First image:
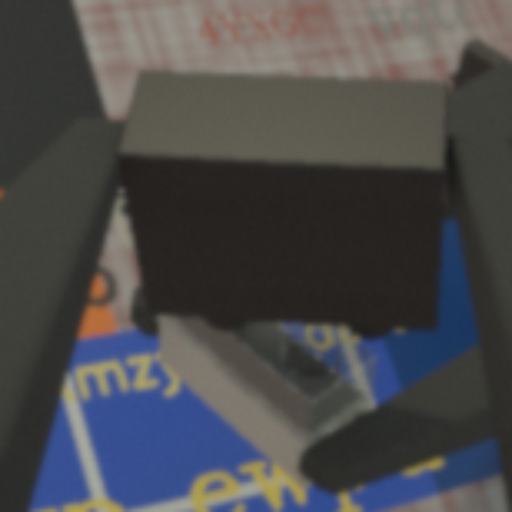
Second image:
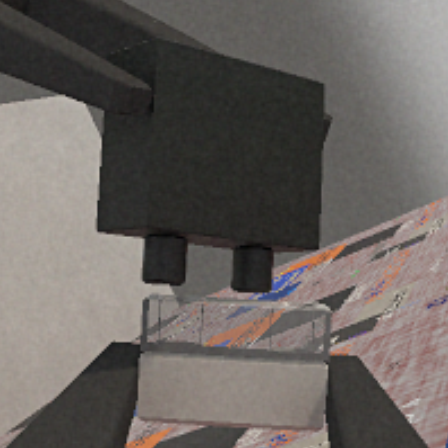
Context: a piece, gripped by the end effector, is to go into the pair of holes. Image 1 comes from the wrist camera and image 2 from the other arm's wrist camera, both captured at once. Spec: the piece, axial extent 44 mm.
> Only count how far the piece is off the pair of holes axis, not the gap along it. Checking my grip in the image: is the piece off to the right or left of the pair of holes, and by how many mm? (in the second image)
Left, 5.8 mm
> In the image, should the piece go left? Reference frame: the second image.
No
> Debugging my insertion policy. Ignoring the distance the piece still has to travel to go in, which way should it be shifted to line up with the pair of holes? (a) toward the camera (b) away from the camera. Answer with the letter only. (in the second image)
b
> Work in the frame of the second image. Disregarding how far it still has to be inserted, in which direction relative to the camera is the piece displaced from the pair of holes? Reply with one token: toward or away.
toward
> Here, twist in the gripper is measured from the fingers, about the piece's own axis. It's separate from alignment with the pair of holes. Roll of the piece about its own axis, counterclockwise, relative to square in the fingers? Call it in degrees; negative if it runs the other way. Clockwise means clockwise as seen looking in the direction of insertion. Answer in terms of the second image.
-5
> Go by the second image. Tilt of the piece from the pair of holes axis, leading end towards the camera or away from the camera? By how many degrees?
7° towards
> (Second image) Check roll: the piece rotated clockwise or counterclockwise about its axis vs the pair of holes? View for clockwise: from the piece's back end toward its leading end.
Counterclockwise
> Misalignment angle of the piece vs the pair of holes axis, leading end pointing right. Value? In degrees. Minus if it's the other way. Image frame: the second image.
0
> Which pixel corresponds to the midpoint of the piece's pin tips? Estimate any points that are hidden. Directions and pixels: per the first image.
(299, 317)
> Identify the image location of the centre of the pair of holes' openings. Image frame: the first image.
(264, 313)
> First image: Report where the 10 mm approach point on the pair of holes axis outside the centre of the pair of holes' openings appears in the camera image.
(266, 269)
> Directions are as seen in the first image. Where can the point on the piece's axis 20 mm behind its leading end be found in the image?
(293, 234)
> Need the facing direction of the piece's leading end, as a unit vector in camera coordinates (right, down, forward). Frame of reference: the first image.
[0.09, 0.78, 0.61]
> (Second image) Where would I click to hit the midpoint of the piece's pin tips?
(208, 288)
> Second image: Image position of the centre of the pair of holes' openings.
(237, 301)
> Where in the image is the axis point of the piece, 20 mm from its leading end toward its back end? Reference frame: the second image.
(214, 186)
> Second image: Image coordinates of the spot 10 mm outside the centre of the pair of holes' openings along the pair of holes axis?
(240, 250)
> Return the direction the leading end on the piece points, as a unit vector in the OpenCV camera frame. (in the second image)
[-0.06, 0.99, -0.10]
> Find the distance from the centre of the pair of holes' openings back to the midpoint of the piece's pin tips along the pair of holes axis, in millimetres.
2.4
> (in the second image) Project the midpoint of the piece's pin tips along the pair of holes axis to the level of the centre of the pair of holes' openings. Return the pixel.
(208, 300)
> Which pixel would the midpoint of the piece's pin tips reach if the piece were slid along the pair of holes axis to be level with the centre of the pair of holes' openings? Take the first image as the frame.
(298, 327)
